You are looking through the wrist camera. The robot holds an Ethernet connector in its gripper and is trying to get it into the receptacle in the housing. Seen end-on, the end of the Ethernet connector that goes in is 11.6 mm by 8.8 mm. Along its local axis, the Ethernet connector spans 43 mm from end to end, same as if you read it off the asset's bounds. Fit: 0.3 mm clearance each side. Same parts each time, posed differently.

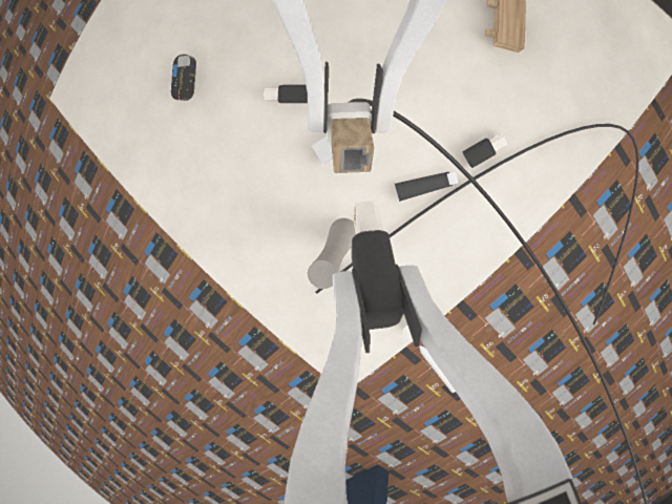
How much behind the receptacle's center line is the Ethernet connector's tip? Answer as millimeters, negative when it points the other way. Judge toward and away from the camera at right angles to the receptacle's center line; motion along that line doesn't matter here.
5
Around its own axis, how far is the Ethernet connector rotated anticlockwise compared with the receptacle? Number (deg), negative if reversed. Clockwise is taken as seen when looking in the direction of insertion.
0
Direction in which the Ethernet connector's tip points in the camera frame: [-0.10, -0.84, 0.53]

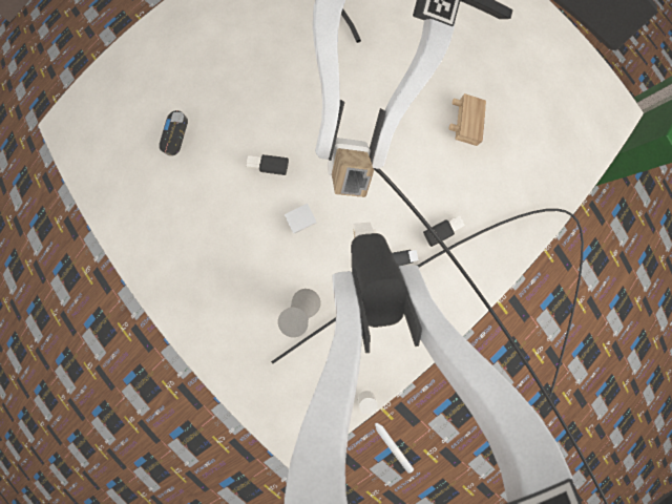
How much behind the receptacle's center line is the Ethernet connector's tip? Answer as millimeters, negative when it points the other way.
4
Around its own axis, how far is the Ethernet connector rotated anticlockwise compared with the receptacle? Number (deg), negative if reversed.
13
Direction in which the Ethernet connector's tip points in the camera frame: [-0.10, -0.51, 0.85]

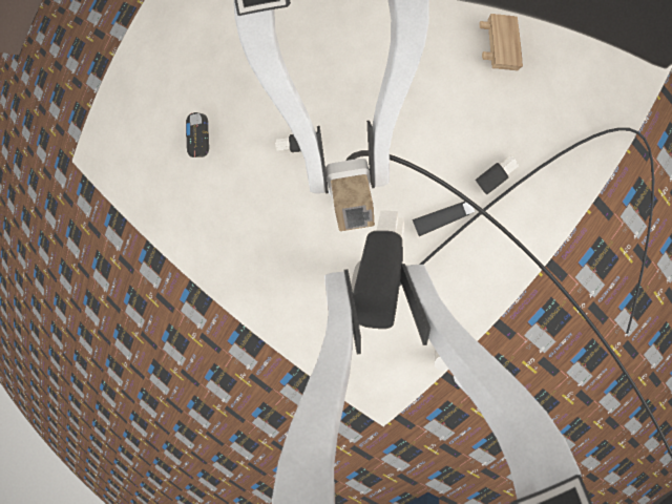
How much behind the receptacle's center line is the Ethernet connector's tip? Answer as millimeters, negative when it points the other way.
-4
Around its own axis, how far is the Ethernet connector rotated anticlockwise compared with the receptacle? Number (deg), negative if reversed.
1
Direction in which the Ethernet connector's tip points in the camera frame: [0.22, -0.70, 0.68]

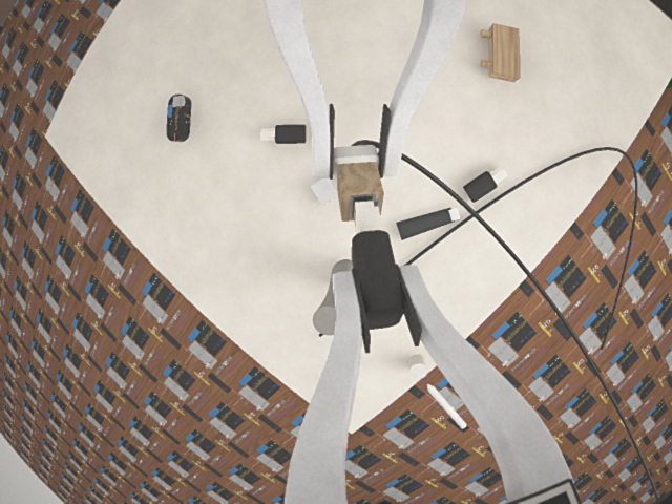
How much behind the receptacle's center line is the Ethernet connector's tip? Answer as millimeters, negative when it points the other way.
0
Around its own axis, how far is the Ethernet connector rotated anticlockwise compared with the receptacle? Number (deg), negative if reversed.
0
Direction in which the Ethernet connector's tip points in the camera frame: [-0.10, -0.84, 0.53]

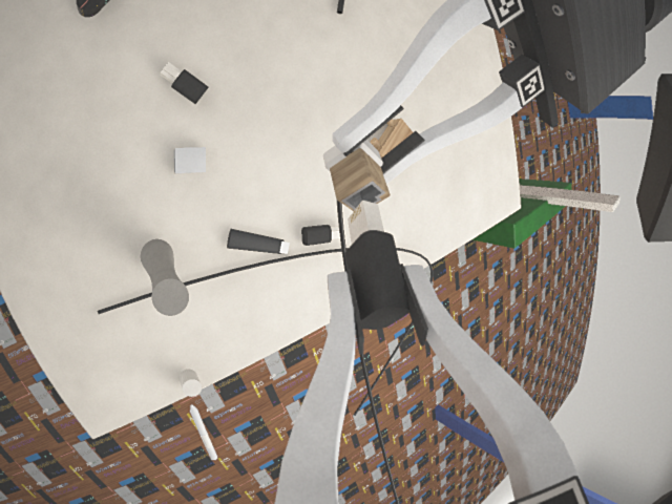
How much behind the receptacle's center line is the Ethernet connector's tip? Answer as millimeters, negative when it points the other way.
1
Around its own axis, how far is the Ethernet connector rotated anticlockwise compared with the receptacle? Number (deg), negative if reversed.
25
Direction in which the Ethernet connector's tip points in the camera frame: [-0.10, -0.84, 0.53]

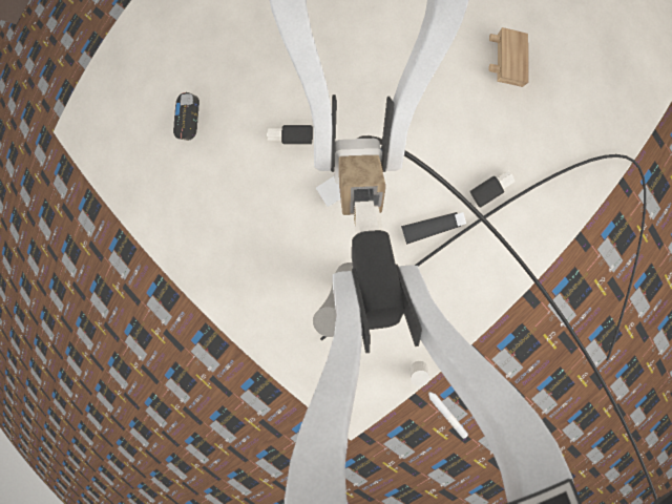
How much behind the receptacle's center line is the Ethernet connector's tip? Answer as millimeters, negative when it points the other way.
4
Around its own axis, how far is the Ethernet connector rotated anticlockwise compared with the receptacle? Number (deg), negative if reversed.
0
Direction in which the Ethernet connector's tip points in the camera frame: [-0.10, -0.84, 0.53]

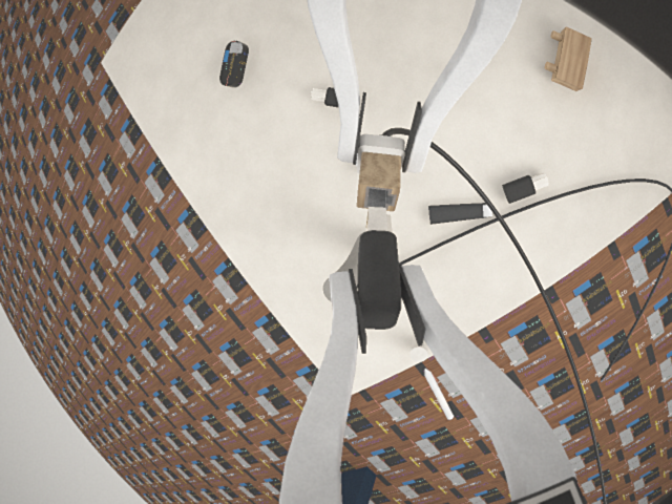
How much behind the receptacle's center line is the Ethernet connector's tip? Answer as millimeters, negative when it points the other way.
4
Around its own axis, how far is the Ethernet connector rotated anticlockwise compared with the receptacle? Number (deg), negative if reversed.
0
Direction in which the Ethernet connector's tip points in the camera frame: [0.05, -0.75, 0.65]

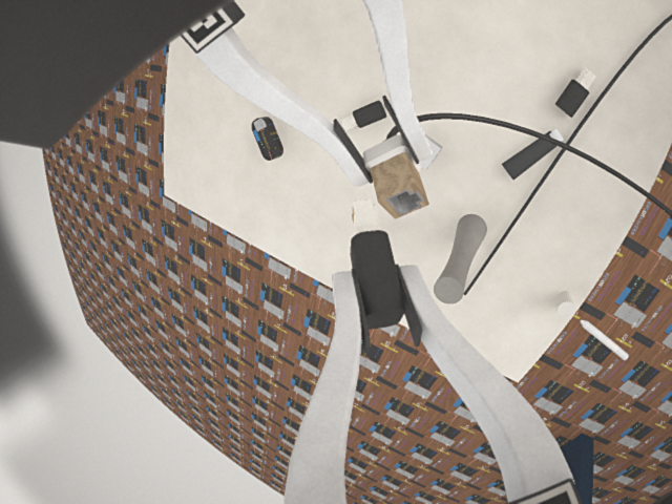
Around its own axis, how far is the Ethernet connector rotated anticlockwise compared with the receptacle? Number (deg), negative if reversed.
-33
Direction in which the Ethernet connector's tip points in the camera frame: [-0.13, -0.87, 0.48]
